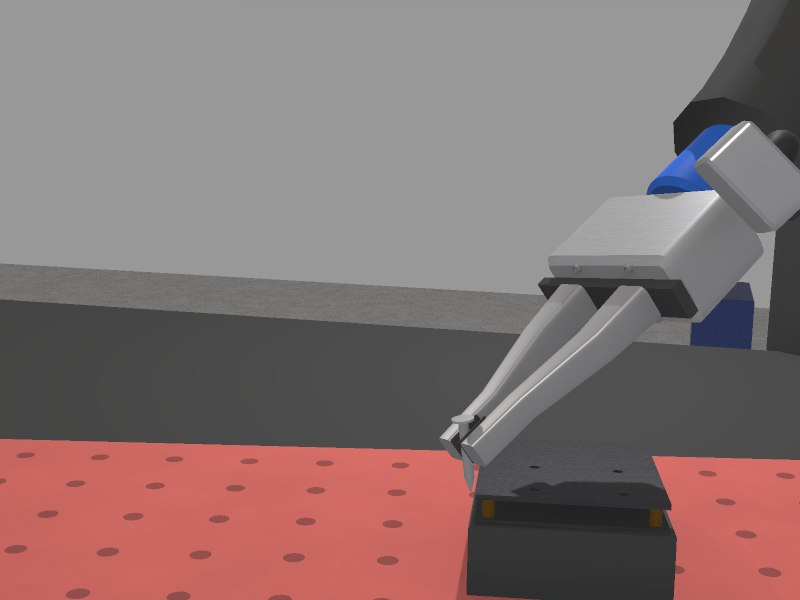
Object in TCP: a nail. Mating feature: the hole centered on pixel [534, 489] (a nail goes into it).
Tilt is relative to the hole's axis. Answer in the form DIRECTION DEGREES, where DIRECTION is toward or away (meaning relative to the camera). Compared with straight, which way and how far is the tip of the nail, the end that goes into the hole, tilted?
away 6

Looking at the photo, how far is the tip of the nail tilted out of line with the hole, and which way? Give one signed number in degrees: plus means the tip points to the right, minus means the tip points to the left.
7°

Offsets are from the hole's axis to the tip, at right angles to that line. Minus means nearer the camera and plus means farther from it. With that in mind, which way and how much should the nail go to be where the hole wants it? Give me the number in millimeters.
+21.2 mm

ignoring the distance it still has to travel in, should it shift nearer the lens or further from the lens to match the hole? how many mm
further from the lens, 21.2 mm

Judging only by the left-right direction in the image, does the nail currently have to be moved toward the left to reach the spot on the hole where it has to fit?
No
